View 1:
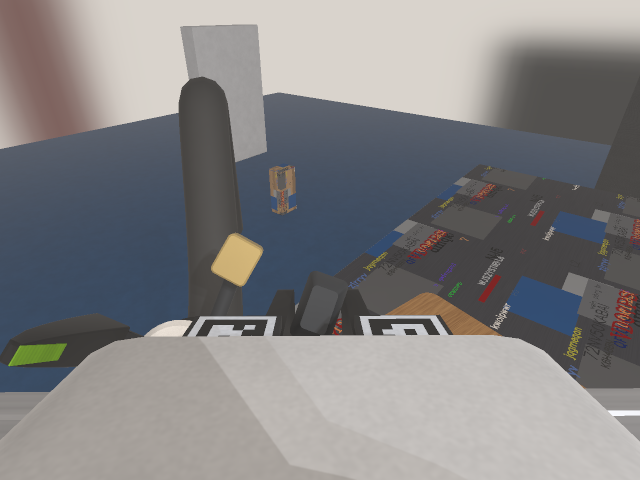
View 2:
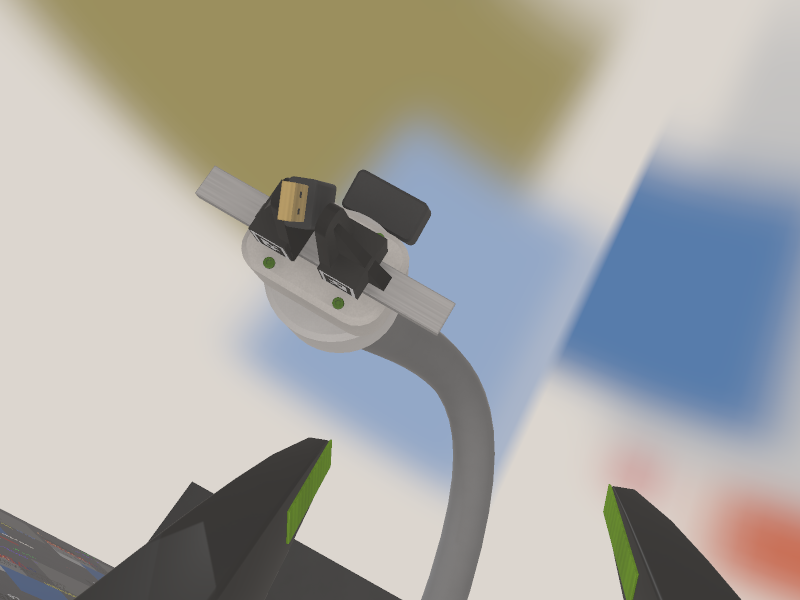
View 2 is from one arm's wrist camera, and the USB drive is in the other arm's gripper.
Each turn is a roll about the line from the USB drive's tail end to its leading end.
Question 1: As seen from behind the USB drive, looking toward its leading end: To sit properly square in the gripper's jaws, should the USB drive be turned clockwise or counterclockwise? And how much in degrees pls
20° counterclockwise
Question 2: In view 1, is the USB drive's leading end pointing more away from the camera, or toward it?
away
